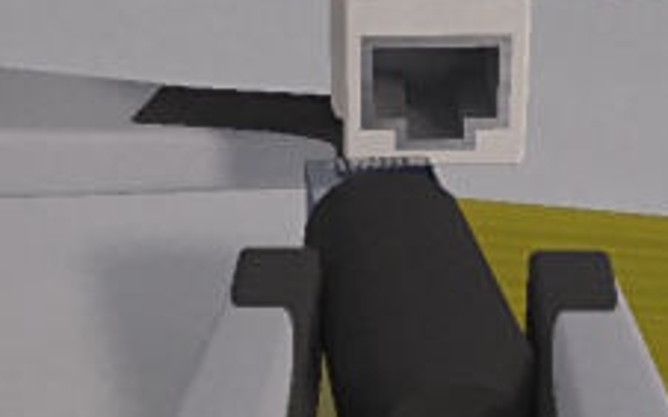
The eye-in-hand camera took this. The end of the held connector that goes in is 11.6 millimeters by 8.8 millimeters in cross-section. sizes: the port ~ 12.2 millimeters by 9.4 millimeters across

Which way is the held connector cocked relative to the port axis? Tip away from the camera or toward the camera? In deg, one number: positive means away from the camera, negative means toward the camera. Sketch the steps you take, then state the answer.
If it were straight, the held connector would be seen about 22° from end-on
It's seen about 19° from end-on
Its back end leans 22 - 19 = 3° toward the camera, so its tip points away from the camera
So: 3

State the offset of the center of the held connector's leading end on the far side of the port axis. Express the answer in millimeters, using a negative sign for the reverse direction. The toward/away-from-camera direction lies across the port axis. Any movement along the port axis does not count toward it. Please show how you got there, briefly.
Tip at (365, 189), port at (436, 83)
Gap along the axis ≈ 7.2 mm
Pushed straight in, it lands at (365, 162)
Its miss has a component of 72.3 px away from the camera
Scale that way ≈ 9.68 px/mm
Offset = 72.3 / 9.68 = 7.5 mm
So: 7.5

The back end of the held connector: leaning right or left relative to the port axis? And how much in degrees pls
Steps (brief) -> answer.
Tip at (365, 189)
30 mm back along its center line: (407, 309)
If it were straight, that would be at (370, 335)
The difference has a component of 39.4 px right
At about 12.7 px/mm, that's 39.4 / 12.7 = 3.1 mm
Its back end leans asin(3.1 / 30) = 6° that way, so its tip points left
So: right, 6 degrees
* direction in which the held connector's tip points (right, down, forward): [-0.10, -0.42, 0.90]
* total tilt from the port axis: 7 degrees
